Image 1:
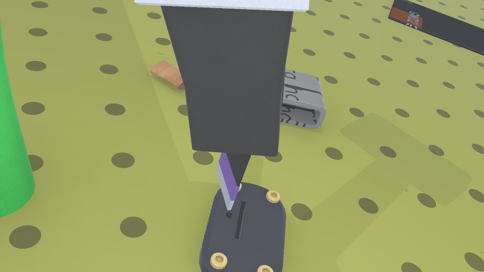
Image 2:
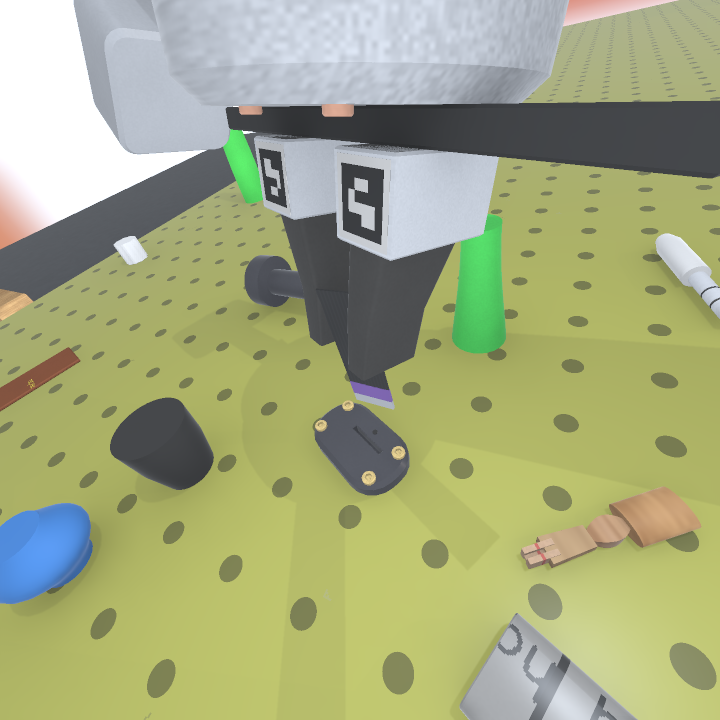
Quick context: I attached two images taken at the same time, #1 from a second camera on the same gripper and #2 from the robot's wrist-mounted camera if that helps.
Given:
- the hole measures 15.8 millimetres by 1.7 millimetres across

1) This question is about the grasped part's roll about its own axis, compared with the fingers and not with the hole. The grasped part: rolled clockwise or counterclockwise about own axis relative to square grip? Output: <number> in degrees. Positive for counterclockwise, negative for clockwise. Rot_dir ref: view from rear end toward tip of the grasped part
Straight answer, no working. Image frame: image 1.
24
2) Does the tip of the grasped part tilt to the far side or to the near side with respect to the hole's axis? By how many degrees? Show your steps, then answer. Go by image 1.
If it were straight, the grasped part would be seen about 45° from end-on
It's seen about 44° from end-on
Its rear end leans 45 - 44 = 1° to the near side, so its tip points to the far side
So: far side, 1 degree
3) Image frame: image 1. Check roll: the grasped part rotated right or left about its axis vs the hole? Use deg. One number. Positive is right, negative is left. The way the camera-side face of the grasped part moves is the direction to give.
24
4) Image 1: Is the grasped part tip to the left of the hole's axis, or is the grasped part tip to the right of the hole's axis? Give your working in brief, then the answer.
Tip at (223, 189), hole at (241, 218)
Gap along the axis ≈ 11.9 mm
Pushed straight in, it lands at (214, 215)
Its miss has a component of 26.0 px left
Scale that way ≈ 3.23 px/mm
Offset = 26.0 / 3.23 = 8.0 mm
So: left
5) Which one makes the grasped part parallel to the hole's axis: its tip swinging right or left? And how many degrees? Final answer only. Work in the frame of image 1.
right, 1 degree
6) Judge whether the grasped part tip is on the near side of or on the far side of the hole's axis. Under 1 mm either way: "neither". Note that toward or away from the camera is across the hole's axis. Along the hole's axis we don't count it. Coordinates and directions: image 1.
near side
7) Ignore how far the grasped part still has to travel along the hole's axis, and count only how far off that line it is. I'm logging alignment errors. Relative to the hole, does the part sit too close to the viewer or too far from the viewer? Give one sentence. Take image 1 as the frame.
It sits too close to the viewer.
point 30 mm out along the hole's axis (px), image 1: (268, 147)
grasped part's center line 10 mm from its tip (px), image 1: (231, 165)
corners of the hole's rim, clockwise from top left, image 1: (241, 200), (246, 201), (240, 239), (234, 237)
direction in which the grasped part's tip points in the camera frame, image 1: [-0.26, 0.74, 0.62]
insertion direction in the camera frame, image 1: [-0.24, 0.76, 0.60]
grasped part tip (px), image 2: (375, 403)
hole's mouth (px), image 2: (367, 438)
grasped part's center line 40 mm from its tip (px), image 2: (345, 314)
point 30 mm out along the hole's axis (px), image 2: (348, 385)
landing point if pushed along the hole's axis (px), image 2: (380, 422)
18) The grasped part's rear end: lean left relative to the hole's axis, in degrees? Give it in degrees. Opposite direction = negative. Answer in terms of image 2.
2
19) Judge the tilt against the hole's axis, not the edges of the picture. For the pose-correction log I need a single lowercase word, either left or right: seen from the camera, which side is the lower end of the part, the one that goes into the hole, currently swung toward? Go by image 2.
right
